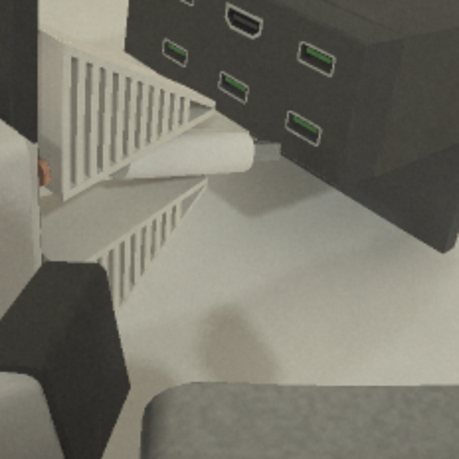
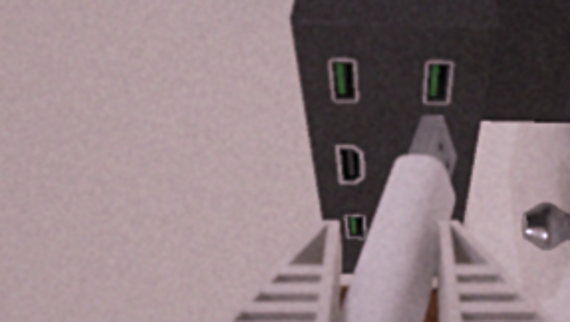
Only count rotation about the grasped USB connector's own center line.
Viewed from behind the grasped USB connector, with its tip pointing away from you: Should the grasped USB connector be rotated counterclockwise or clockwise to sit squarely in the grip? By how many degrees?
Clockwise, 18 deg

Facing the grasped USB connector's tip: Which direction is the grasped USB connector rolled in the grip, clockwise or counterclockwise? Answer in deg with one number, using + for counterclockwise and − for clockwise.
-18

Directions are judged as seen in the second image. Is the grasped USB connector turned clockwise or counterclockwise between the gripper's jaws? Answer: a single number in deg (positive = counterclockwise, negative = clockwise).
18

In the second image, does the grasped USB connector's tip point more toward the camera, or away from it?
Away

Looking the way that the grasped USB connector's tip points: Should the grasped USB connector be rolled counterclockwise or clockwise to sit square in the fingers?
Clockwise
